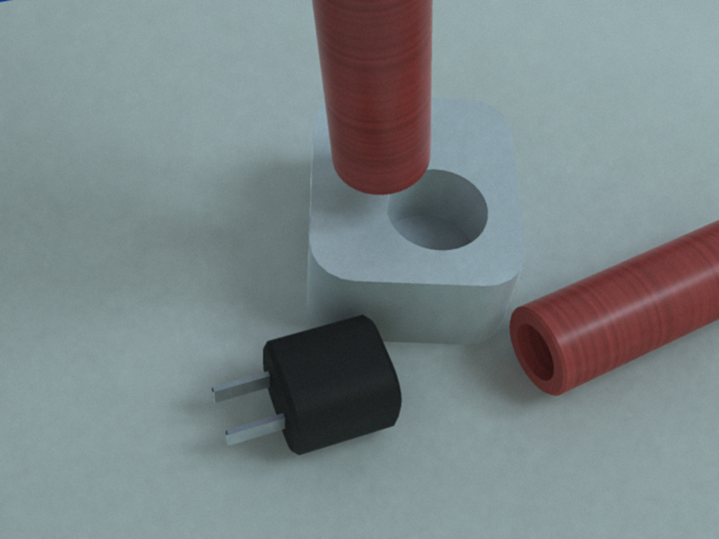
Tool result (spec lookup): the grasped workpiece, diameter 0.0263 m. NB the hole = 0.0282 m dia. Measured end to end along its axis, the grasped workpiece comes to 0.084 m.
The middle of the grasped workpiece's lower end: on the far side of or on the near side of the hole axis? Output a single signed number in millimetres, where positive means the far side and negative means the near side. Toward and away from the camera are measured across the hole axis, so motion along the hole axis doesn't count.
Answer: 3.3
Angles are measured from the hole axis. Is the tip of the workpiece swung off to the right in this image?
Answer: Yes.
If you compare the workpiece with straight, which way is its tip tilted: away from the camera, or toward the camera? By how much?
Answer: Away from the camera, 5 degrees
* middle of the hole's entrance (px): [437, 208]
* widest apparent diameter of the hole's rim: 102 px
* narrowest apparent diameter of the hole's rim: 80 px
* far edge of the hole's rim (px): [443, 170]
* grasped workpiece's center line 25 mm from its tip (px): [377, 93]
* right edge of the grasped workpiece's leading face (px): [430, 159]
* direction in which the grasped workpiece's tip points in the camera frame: [0.05, 0.50, 0.86]
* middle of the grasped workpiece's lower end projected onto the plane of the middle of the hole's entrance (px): [376, 188]
